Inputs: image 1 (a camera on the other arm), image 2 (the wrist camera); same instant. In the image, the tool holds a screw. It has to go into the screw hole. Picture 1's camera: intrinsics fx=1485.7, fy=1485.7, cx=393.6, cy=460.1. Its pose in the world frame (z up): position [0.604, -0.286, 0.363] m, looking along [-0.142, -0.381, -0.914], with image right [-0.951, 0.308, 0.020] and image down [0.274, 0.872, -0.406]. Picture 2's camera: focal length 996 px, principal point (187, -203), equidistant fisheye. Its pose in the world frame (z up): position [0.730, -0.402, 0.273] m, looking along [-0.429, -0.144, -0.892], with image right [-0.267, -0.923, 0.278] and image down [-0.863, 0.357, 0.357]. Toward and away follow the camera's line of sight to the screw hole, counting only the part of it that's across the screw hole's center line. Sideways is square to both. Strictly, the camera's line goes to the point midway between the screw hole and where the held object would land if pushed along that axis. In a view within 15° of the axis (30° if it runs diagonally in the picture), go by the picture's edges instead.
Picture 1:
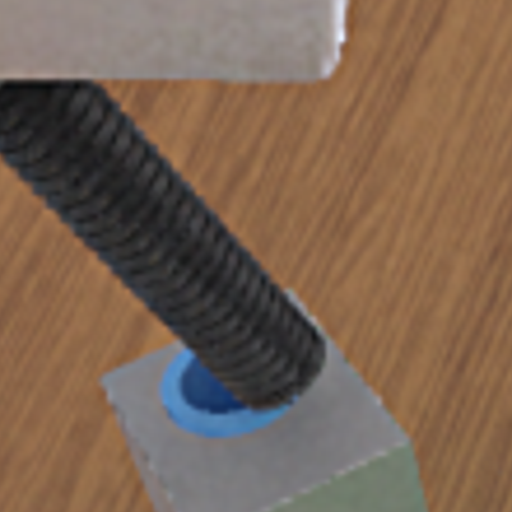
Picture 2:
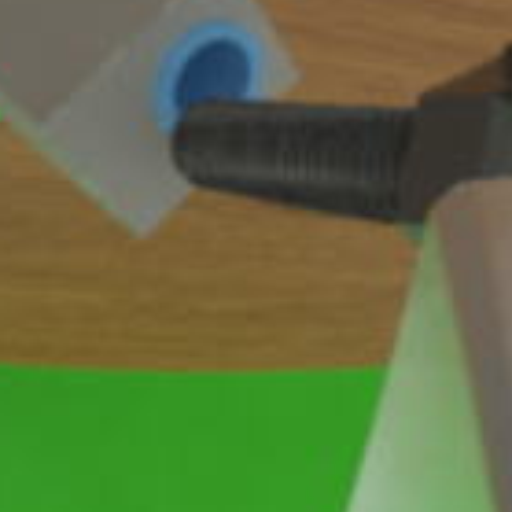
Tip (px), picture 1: (284, 371)
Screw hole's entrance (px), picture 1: (231, 375)
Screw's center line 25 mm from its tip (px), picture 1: (202, 283)
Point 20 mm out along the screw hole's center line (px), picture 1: (204, 294)
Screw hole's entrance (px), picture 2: (213, 84)
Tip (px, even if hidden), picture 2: (208, 142)
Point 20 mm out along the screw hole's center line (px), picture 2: (274, 119)
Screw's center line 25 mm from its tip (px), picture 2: (275, 151)
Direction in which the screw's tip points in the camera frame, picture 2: [-0.49, 0.23, 0.84]
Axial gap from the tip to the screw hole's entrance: 3 mm
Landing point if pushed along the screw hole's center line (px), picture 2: (198, 136)
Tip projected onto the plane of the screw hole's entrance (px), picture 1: (288, 385)
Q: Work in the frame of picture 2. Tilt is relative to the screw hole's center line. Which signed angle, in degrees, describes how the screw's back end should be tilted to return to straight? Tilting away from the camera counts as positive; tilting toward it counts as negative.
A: +17°
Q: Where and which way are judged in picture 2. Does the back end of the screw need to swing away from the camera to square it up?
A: Yes
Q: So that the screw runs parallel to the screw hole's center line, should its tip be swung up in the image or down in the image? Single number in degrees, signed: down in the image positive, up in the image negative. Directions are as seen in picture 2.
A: -13
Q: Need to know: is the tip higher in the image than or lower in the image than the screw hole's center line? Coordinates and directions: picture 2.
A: Lower
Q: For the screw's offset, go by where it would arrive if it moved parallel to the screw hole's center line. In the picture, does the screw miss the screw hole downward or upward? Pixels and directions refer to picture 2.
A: It misses downward in the picture.
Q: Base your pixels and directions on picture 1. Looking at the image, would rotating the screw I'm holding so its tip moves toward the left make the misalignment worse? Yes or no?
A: No
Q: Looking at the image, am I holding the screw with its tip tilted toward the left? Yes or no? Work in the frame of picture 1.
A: No
